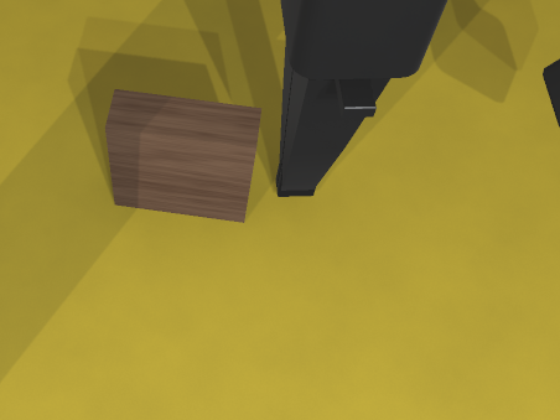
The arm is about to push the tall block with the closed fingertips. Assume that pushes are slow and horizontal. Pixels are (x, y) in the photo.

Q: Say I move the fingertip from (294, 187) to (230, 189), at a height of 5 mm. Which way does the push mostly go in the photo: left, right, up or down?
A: left

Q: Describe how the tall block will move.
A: It slides along with almost no turn.
